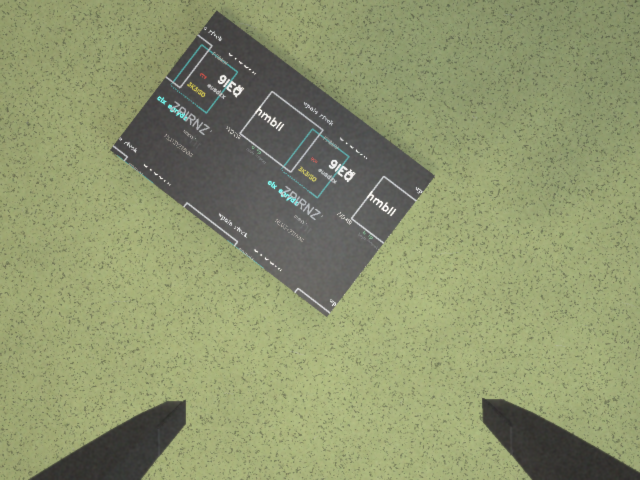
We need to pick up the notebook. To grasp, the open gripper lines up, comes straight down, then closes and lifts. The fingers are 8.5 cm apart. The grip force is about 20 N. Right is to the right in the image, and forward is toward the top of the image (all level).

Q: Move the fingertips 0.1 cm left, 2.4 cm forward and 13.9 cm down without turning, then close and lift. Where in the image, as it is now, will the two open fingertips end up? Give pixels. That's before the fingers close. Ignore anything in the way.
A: (253, 288) and (405, 286)

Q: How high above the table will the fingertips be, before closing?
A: 0.6 cm

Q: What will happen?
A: It slips out as the fingers close.

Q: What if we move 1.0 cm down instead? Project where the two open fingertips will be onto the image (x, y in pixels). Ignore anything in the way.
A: (196, 399) and (474, 397)

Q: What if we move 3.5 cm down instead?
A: (213, 380) and (453, 378)

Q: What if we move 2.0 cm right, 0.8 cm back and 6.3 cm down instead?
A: (276, 381) and (485, 380)
